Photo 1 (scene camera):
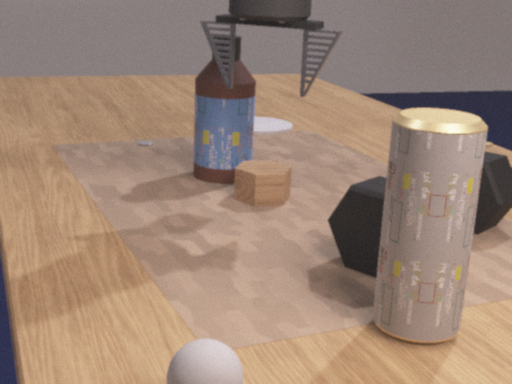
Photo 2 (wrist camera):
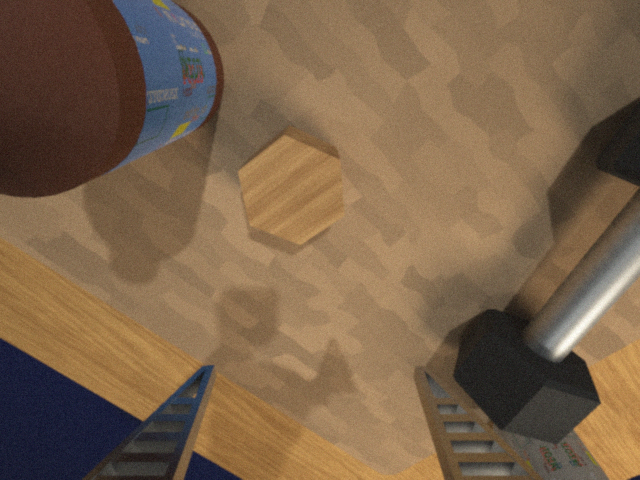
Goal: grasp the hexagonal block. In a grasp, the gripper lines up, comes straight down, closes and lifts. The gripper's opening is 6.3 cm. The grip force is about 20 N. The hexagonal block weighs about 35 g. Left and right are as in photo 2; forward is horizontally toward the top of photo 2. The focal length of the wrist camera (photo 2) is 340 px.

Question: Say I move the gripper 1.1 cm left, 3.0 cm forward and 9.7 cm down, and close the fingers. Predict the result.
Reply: It's held firmly, and lifts cleanly.

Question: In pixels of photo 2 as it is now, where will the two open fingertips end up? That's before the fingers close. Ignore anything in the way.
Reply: (236, 187) and (354, 188)

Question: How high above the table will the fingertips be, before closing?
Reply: 0.9 cm

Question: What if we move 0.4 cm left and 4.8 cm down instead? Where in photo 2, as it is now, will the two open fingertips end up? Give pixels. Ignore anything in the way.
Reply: (236, 285) and (378, 286)

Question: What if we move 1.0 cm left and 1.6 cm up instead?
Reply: (163, 416) and (392, 416)
